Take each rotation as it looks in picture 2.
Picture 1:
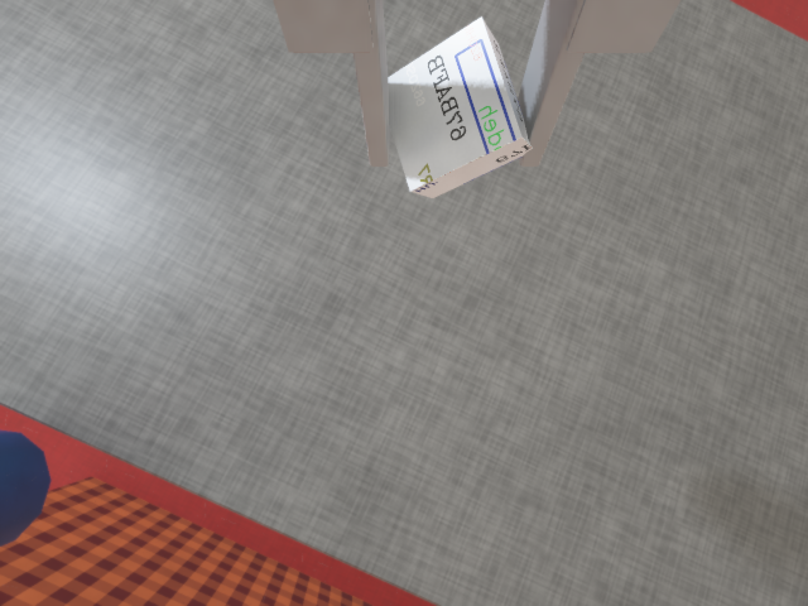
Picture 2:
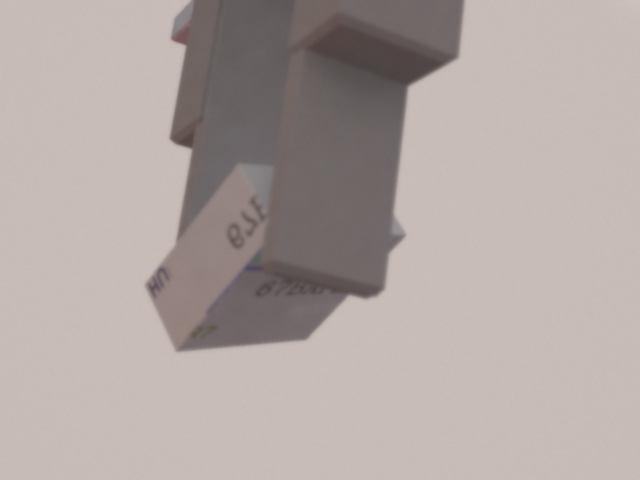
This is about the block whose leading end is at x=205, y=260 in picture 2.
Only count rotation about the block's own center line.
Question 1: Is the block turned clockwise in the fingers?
No
